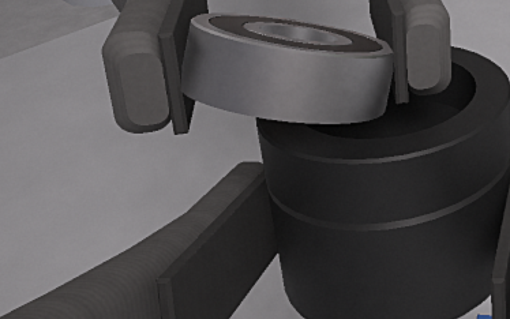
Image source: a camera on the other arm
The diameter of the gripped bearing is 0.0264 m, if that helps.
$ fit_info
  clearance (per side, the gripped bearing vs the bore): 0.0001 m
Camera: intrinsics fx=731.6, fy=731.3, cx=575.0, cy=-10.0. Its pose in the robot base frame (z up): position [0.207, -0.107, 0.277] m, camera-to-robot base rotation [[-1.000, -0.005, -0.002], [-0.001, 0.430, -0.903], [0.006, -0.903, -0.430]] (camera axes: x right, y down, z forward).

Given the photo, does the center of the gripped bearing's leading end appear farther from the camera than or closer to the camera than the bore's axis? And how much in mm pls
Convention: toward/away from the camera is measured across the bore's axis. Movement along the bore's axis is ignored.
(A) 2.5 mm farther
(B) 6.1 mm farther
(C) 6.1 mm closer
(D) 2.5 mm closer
C

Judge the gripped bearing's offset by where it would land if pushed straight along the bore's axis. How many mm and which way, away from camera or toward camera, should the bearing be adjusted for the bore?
6.1 mm away from the camera.

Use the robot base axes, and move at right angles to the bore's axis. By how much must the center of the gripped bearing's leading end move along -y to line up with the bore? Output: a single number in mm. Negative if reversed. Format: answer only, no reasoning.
10.4

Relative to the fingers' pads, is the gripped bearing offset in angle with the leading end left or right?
Left

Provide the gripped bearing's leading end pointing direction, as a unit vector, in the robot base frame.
[0.20, 0.40, -0.90]

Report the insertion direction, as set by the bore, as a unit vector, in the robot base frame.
[-0.01, 0.09, -1.00]

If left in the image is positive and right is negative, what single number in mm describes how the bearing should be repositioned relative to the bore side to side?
-13.7 mm

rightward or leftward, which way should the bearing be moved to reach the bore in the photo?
rightward

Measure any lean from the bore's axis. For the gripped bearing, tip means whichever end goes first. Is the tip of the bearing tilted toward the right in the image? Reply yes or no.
no

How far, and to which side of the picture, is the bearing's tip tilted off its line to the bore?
17° to the left

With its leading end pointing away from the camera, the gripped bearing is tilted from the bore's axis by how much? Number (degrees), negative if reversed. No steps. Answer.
-13
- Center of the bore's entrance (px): [387, 92]
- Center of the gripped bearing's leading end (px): [286, 95]
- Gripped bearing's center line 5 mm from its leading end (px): [293, 59]
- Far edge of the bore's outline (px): [378, 56]
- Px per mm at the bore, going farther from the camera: 3.0
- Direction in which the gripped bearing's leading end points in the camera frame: [-0.21, 0.98, 0.03]
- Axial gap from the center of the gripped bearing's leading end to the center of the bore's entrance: 5.0 mm
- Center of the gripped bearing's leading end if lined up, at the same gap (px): [384, 62]
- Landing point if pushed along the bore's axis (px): [291, 127]
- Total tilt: 22°
